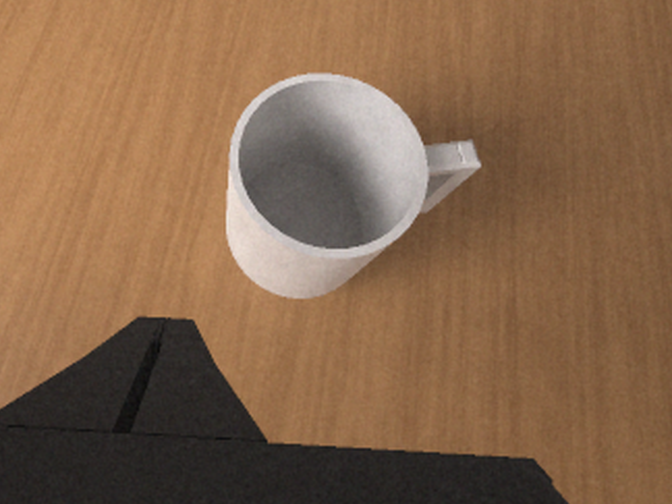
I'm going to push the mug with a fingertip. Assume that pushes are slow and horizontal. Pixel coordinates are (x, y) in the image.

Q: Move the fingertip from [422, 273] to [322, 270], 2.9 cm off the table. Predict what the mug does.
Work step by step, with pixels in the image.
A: In the image, it goes mostly left.
The center of mass is at [319, 200]. Projected to the push's height, it's at [314, 209].
The push's line passes below the center of mass.
Pushing left, below the center of mass, turns it clockwise.
Answer: It slides, and turns clockwise by about 25° (seen from above).
